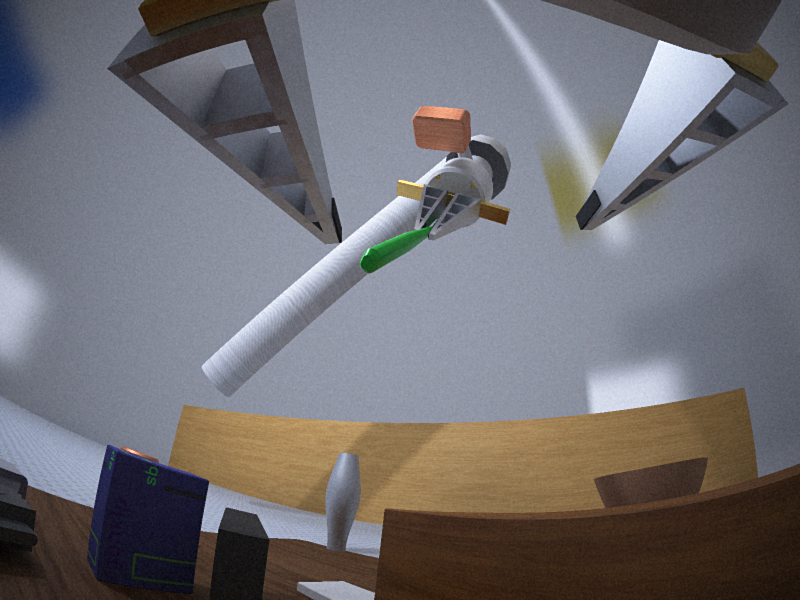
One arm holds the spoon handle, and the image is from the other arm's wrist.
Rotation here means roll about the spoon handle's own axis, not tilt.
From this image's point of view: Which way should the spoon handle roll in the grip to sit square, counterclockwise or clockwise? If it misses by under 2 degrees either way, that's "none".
counterclockwise
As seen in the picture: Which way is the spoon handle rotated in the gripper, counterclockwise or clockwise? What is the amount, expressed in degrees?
clockwise, 16.8 degrees
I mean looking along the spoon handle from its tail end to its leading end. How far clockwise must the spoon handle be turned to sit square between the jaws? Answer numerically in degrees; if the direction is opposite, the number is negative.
16.8
